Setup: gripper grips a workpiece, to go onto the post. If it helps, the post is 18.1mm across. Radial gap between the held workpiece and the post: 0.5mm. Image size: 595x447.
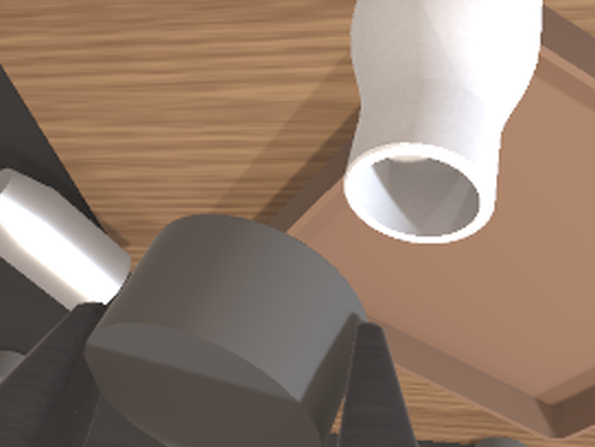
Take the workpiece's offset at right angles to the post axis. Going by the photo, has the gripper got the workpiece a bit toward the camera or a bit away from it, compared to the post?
A bit toward the camera, 3.4 mm.
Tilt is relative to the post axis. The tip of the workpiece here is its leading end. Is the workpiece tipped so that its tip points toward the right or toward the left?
Its tip points toward the right.
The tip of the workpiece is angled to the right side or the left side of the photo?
It is angled to the right side.
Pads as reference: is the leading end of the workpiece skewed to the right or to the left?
right
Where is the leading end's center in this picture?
(258, 294)
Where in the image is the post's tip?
(417, 198)
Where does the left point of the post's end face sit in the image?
(343, 180)
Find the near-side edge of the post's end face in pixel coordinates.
(433, 148)
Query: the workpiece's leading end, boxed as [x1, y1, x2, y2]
[153, 211, 368, 365]
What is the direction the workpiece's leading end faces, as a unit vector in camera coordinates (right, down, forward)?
[0.32, -0.62, 0.72]
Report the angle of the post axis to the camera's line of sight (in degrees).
51 degrees
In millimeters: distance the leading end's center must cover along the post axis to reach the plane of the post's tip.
19.6 mm
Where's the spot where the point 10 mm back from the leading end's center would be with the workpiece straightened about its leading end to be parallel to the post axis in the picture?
(230, 386)
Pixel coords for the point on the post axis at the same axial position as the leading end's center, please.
(392, 344)
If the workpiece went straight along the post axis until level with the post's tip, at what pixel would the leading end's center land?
(302, 151)
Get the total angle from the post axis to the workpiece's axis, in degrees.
9 degrees
